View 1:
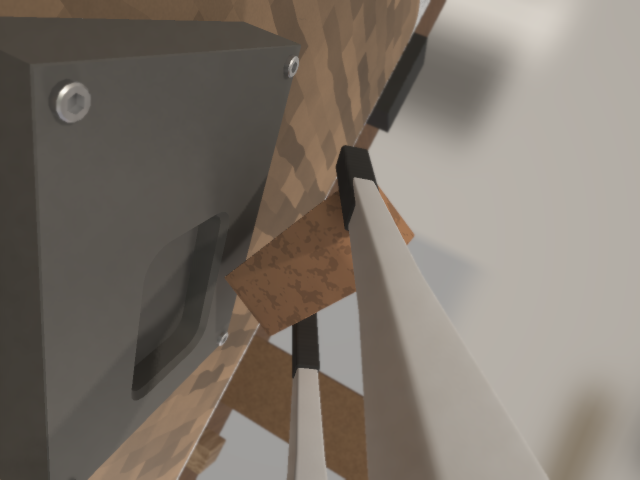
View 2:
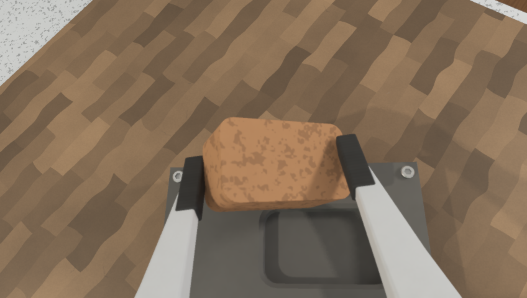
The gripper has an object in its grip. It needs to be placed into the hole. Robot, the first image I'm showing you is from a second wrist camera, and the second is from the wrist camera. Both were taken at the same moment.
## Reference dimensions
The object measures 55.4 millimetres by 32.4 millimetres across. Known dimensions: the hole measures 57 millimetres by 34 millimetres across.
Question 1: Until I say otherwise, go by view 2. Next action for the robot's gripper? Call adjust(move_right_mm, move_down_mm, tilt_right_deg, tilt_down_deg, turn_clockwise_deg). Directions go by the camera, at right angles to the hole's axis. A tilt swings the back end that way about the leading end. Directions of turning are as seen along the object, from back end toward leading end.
adjust(26.2, 29.6, -30, -3, 7)
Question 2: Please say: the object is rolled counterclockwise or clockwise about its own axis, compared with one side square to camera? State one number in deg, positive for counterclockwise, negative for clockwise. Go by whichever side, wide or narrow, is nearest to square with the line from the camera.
-27
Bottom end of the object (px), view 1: (292, 226)
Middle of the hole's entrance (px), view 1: (181, 307)
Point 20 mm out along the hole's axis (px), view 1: (235, 339)
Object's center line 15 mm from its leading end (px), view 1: (319, 262)
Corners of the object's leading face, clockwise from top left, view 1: (218, 281), (320, 202), (372, 165), (273, 241)
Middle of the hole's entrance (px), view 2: (324, 244)
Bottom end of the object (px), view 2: (263, 173)
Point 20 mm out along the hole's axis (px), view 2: (327, 239)
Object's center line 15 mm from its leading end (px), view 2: (278, 165)
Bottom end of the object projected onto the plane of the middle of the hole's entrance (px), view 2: (267, 183)
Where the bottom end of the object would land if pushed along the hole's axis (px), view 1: (248, 203)
